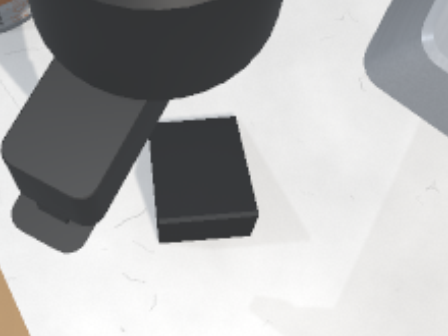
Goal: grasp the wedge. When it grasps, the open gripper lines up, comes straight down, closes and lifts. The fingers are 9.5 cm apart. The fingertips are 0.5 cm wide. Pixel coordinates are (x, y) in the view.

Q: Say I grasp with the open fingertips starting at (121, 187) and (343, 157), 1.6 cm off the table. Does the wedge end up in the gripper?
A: Yes.
